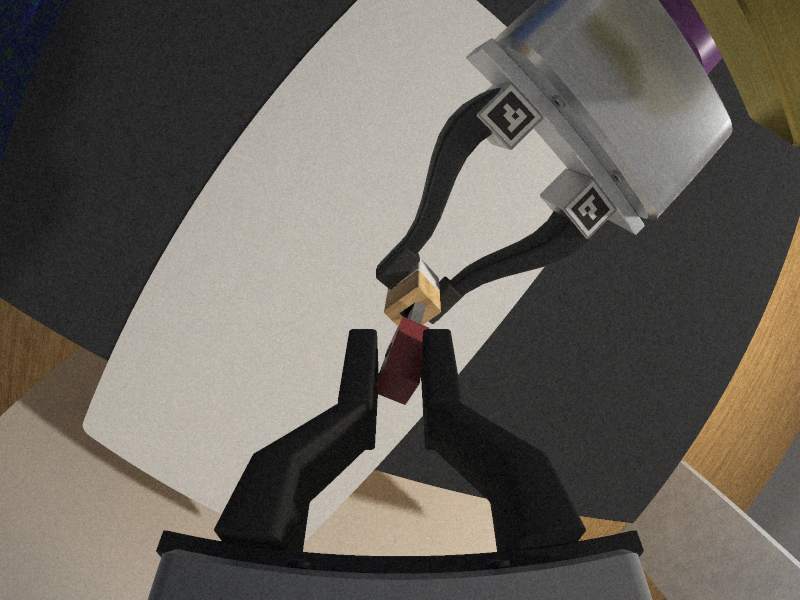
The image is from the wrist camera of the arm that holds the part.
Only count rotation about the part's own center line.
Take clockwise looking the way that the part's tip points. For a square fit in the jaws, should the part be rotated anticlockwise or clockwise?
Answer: anticlockwise
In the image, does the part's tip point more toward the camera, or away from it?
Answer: away
